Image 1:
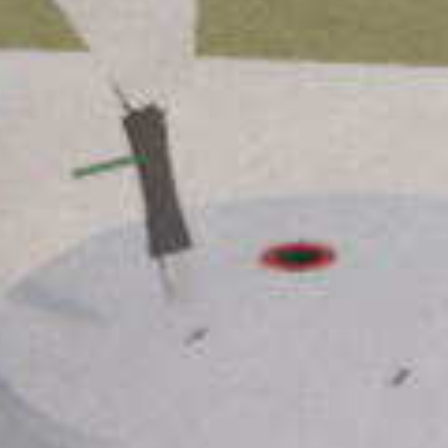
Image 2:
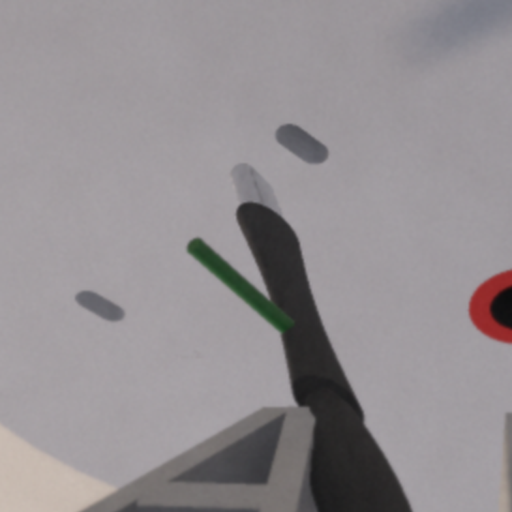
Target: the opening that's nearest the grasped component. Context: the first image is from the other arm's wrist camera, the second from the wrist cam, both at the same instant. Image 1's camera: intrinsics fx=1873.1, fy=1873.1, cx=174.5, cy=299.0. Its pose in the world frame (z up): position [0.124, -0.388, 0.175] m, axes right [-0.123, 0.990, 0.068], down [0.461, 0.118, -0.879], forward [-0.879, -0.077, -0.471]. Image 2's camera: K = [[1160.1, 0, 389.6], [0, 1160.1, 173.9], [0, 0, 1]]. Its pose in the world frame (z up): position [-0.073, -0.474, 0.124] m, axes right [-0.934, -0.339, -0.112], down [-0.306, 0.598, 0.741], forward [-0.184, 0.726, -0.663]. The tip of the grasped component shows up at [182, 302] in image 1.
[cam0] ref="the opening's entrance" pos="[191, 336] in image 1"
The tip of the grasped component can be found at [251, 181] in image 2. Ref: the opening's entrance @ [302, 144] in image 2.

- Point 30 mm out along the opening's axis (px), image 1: [176, 110]
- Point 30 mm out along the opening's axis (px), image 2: [273, 448]
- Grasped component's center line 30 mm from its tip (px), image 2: [355, 481]
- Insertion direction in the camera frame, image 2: [0.00, -0.67, 0.74]
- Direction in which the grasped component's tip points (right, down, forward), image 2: [-0.29, -0.58, 0.76]
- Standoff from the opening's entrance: 6 mm
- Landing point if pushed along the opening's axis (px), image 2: [258, 129]
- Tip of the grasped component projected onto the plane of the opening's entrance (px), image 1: [185, 349]

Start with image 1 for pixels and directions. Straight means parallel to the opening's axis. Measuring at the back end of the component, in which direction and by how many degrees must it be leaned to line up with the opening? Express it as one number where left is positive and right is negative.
-8°

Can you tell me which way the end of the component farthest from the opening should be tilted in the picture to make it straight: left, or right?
Right

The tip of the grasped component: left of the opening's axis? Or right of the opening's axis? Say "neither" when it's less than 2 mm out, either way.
neither

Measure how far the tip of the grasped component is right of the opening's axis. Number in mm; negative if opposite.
-1

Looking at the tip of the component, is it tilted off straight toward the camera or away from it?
Toward

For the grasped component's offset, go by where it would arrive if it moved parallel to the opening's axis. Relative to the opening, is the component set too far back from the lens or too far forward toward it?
Too far forward toward the lens, 4 mm.

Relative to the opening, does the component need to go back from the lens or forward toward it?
Back from the lens, 4 mm.

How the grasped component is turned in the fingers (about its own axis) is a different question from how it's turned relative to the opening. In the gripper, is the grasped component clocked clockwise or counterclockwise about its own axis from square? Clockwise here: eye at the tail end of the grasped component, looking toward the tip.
Counterclockwise

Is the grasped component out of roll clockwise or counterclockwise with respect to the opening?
Clockwise

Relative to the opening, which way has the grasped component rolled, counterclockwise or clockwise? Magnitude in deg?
Clockwise, 14°
